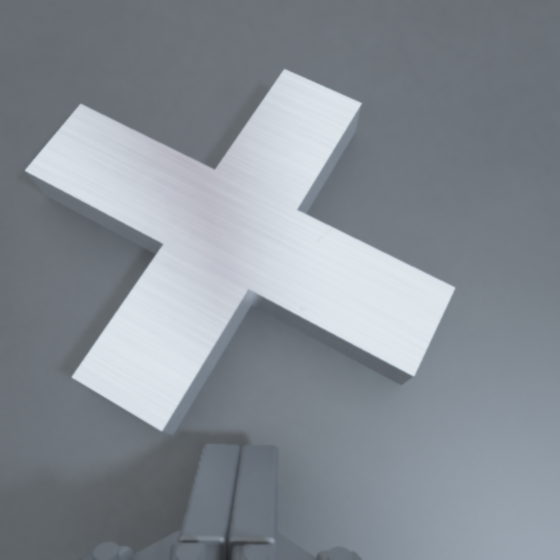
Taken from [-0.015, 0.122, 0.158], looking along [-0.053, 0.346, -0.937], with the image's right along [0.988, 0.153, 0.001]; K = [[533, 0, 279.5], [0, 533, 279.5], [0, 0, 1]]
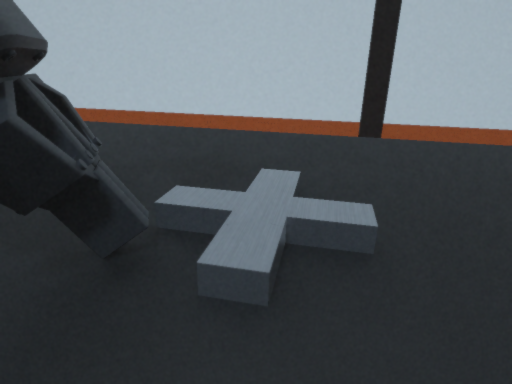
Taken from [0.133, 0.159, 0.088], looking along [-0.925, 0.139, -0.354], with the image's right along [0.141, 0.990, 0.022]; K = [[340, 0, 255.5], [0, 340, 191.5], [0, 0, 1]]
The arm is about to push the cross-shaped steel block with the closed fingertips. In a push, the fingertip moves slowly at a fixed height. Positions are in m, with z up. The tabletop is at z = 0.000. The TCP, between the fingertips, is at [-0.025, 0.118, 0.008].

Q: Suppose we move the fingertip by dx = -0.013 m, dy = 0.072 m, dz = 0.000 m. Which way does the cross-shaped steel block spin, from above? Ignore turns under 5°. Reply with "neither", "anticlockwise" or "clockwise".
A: neither

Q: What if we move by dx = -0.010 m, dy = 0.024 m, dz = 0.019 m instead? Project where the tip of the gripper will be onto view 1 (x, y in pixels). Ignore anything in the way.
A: [215, 379]
